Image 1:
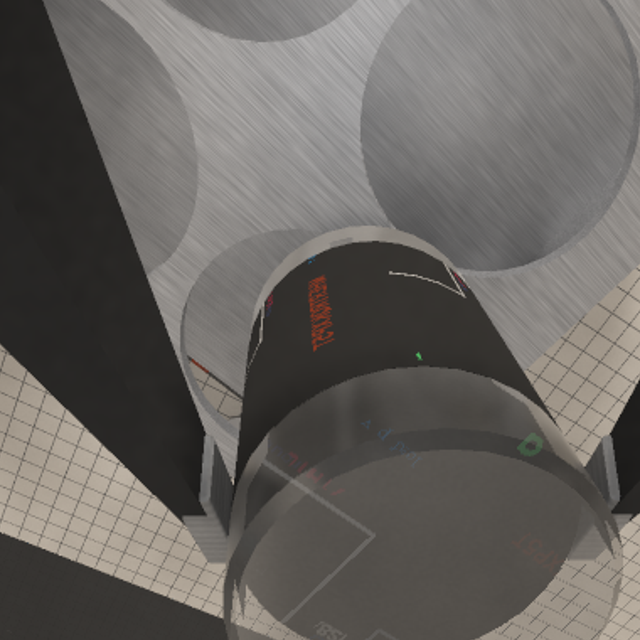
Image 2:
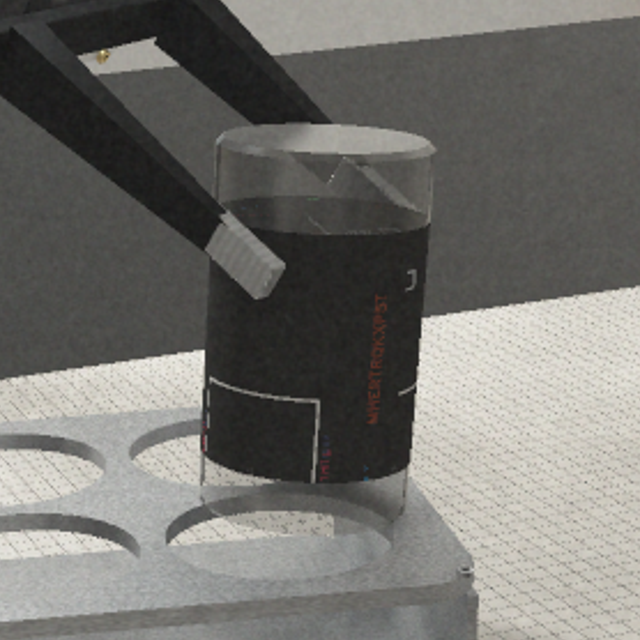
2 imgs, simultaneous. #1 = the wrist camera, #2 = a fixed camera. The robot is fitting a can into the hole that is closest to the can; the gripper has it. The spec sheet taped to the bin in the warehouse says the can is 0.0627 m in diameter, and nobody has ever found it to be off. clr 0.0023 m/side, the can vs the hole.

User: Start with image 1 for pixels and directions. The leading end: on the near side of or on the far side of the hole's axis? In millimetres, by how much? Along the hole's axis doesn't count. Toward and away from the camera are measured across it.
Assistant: Near side, 7 mm
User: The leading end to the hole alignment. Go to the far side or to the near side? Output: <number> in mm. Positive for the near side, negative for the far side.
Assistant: -7
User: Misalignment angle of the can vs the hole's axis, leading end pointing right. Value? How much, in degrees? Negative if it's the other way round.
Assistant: -5
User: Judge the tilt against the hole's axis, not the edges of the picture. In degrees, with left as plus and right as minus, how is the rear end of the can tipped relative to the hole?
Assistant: -5°
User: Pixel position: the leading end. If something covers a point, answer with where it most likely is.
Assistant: (366, 344)
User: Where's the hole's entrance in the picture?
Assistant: (302, 356)
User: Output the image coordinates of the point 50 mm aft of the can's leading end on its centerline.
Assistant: (386, 430)
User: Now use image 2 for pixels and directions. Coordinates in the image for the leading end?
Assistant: (301, 504)
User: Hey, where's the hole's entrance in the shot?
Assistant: (278, 534)
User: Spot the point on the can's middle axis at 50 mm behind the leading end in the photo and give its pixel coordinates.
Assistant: (312, 343)
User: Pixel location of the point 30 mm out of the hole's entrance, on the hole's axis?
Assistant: (278, 439)
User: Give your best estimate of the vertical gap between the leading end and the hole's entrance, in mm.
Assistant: 3 mm
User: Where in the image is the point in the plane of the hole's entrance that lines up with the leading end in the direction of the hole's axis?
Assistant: (301, 512)
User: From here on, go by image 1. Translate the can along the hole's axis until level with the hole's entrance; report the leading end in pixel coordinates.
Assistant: (366, 340)
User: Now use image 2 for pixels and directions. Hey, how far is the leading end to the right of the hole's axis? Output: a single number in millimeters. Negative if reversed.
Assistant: 7
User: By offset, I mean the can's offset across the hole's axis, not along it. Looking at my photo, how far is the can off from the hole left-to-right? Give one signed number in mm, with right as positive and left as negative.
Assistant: +7 mm
